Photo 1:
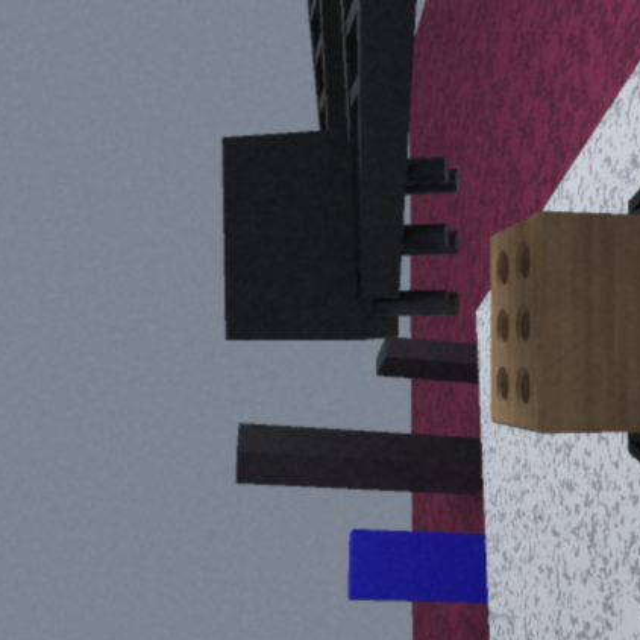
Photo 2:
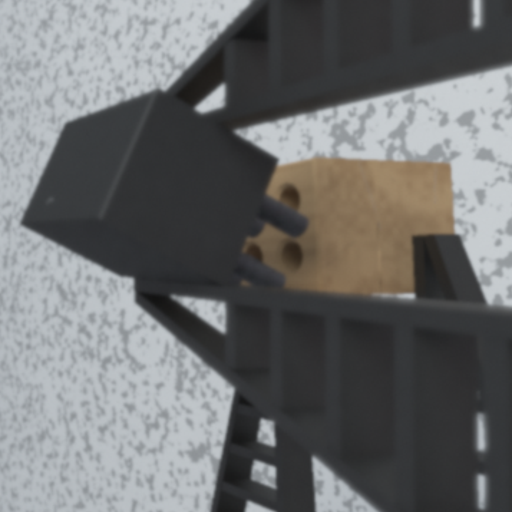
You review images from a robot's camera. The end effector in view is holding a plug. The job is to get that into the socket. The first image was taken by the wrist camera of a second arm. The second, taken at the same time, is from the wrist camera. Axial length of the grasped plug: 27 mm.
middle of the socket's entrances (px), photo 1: (512, 326)
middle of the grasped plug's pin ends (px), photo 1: (452, 239)
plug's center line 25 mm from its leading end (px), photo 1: (268, 245)
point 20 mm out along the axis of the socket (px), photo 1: (363, 324)
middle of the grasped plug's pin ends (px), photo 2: (245, 254)
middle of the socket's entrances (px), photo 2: (250, 232)
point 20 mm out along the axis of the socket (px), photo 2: (134, 230)
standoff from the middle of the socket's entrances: 9.3 mm
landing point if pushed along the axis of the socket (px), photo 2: (302, 254)
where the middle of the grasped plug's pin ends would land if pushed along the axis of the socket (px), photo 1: (522, 241)

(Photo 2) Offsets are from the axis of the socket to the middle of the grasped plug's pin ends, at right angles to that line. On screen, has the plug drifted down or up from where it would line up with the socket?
Down

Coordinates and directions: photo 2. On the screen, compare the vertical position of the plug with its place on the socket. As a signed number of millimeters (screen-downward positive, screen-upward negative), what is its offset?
+3.3 mm

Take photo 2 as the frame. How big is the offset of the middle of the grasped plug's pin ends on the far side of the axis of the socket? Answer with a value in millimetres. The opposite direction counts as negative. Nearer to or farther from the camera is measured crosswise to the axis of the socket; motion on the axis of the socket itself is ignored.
-10.8

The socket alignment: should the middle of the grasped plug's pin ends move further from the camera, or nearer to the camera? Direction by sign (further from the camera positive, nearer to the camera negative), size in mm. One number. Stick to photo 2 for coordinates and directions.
10.8

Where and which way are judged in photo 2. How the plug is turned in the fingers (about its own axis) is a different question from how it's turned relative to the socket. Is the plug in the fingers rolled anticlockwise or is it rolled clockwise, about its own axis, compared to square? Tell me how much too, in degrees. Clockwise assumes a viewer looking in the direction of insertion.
clockwise, 0.3°

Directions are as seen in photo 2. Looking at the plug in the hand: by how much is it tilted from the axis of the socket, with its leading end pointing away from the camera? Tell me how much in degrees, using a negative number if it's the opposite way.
-1.0

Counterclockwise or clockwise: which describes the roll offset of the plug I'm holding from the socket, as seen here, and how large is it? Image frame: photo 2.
Clockwise, 3.4°.

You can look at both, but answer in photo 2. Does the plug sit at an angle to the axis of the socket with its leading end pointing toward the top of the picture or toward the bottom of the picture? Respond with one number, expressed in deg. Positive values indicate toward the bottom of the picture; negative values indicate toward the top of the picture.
25.3

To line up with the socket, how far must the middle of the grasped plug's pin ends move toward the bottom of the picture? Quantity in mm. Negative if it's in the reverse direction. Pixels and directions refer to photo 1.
11.0
